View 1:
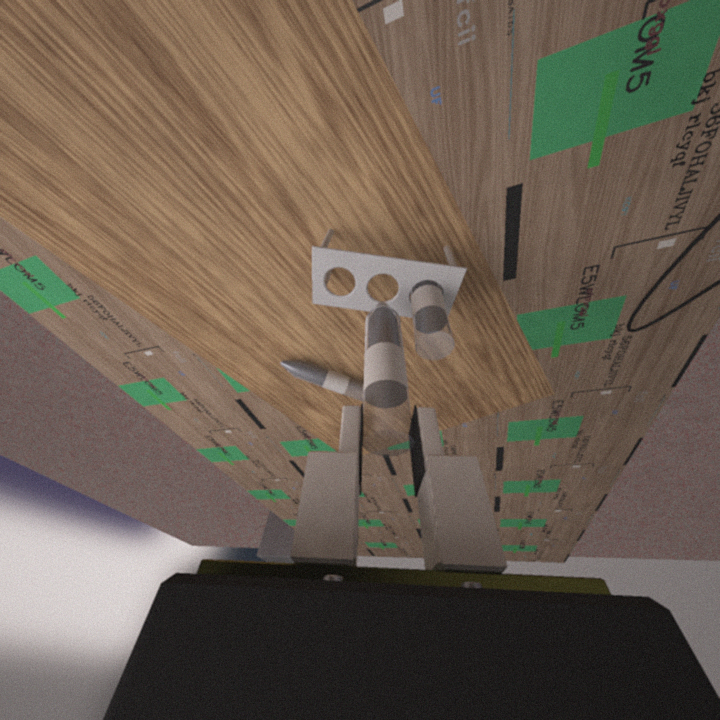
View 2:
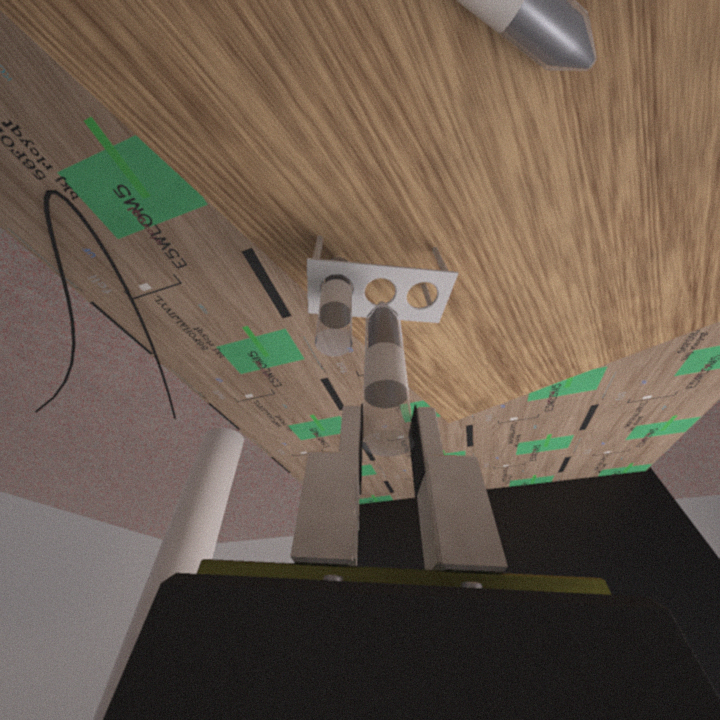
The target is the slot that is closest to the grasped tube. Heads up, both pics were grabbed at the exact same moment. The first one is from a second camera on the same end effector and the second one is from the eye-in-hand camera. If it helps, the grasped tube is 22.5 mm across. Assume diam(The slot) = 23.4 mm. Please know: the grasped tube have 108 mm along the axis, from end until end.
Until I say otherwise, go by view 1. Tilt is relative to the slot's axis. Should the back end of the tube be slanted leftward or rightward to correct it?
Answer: It should be slanted leftward.
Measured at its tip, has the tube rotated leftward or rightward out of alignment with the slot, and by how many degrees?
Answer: Leftward, 3°
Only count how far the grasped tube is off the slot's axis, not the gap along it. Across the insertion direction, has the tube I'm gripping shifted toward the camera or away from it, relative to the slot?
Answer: It has shifted away from the camera.
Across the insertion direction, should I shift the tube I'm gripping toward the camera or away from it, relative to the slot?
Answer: I should shift it toward the camera.
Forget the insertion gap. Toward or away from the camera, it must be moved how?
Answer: Toward the camera
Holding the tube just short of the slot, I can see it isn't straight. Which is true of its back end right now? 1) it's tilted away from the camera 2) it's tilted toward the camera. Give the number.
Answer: 1
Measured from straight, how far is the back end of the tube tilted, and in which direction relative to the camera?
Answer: 2°, away from the camera
